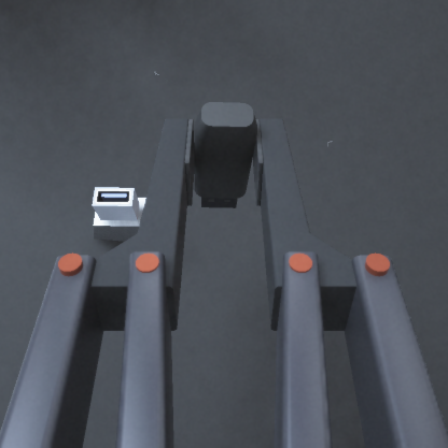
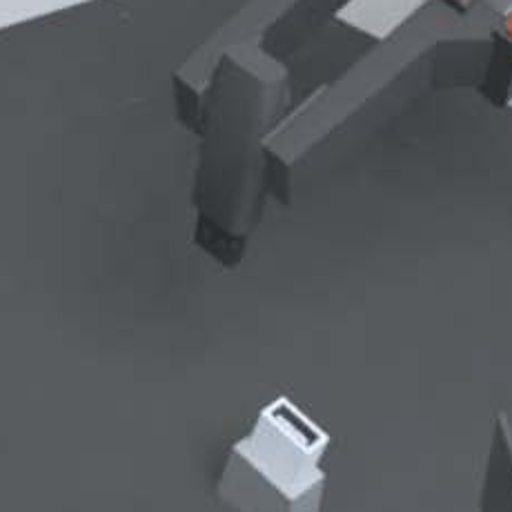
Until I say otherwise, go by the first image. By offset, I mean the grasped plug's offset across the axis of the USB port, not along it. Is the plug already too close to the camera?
Yes
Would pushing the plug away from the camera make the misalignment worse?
No
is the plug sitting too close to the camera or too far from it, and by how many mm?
too close to the camera, 21.0 mm
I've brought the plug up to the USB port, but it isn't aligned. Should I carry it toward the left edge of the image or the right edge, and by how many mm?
The left edge, 36.2 mm
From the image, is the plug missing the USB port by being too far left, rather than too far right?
No
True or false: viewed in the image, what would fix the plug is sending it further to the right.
False
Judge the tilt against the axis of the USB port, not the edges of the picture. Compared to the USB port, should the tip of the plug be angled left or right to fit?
Right.
